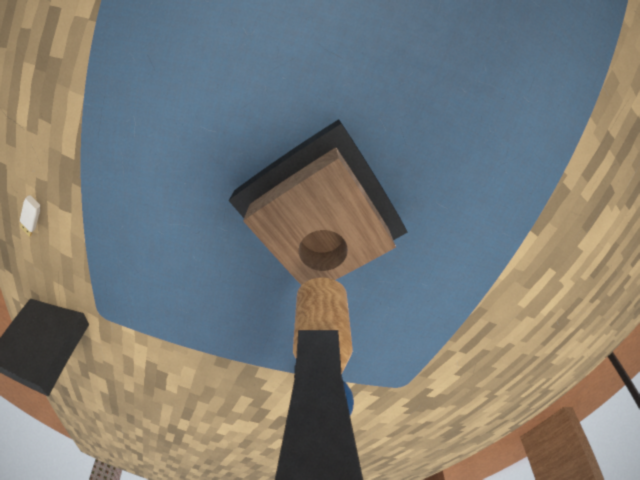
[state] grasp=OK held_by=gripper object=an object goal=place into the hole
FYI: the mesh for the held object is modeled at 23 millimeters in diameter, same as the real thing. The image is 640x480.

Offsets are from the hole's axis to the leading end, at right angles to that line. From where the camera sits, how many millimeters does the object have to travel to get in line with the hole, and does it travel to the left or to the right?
1.6 mm, to the right
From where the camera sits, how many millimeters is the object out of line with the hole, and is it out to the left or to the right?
1.6 mm, to the left
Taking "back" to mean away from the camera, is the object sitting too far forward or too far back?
too far back
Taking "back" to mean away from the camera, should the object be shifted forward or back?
forward
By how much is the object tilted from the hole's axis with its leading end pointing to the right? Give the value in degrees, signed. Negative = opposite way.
+1
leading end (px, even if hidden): (321, 296)
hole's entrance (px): (323, 251)
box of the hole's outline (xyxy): [298, 230, 347, 270]
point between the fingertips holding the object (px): (318, 354)
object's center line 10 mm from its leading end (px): (322, 311)
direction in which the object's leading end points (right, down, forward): [-0.01, -0.54, 0.84]
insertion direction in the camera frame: [-0.02, -0.53, 0.85]
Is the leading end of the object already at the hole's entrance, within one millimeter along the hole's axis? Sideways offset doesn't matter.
no
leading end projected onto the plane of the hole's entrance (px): (320, 258)
